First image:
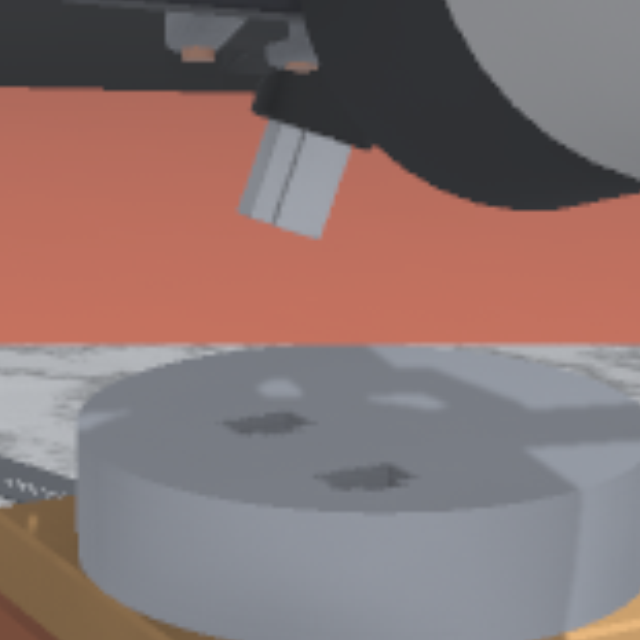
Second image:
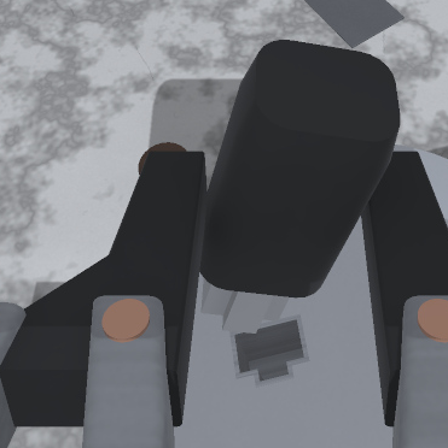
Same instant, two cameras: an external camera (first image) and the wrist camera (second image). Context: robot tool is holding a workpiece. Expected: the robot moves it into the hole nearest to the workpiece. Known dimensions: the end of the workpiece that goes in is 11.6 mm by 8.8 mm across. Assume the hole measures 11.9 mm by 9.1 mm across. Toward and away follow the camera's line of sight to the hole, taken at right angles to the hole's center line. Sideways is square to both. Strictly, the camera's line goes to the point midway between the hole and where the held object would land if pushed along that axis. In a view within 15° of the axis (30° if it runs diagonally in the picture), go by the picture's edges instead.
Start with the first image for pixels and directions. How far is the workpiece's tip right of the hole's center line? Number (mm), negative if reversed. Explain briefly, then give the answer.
Tip at (277, 226), hole at (265, 423)
Gap along the axis ≈ 32.2 mm
Pushed straight in, it lands at (276, 429)
Its miss has a component of 11.8 px right
Scale that way ≈ 6.47 px/mm
Offset = 11.8 / 6.47 = 1.8 mm
So: 1.8

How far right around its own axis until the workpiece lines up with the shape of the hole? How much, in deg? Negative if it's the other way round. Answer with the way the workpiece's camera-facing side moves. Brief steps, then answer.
Across its tip, its midline runs from (243, 215) to (311, 237)
Matched to the hole, that would run from (246, 216) to (308, 236)
So it's rolled about 11° left
So: 11

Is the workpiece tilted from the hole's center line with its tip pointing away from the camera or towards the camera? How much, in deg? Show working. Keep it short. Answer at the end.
If it were straight, the workpiece would be seen about 77° from end-on
It's seen about 89° from end-on
Its back end leans 89 - 77 = 12° away from the camera, so its tip points towards the camera
So: 12° towards

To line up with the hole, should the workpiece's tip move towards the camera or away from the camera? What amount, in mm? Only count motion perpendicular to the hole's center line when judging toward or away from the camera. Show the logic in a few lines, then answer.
The first image: tip at (277, 226), hole at (265, 423)
The second image: tip at (240, 296), hole at (268, 345)
Let g be the gap along the axis, d the offset away from the first image's camera, and s the offset to the right in the first image
s ≈ 1.8 mm
In the first image it looks 29.9 mm out along the axis: 0.96 g + 0.29 d = 29.9
In the second image it looks -0.9 mm across the axis (right is positive): 0.69 d + 0.72 s = -0.9
Solving: g = 32.1 mm, d = -3.2 mm
So: 3.2 mm away

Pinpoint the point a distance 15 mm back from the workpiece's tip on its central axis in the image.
(310, 132)

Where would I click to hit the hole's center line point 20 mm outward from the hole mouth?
(265, 299)

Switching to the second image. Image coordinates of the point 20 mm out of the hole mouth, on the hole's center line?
(250, 304)

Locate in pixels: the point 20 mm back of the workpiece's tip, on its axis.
(269, 228)

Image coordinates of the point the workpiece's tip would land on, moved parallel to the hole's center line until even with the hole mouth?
(272, 366)
